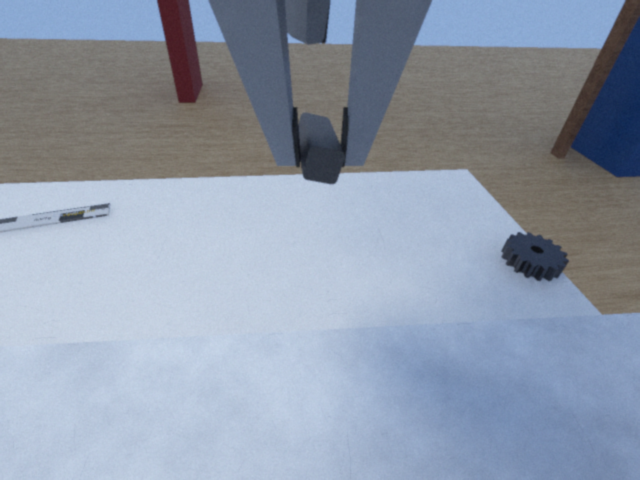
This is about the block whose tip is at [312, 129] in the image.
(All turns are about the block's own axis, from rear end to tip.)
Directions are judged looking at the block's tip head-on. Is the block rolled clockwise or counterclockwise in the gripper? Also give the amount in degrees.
Counterclockwise, 15°

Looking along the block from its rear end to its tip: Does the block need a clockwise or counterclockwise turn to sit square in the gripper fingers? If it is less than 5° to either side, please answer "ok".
Counterclockwise
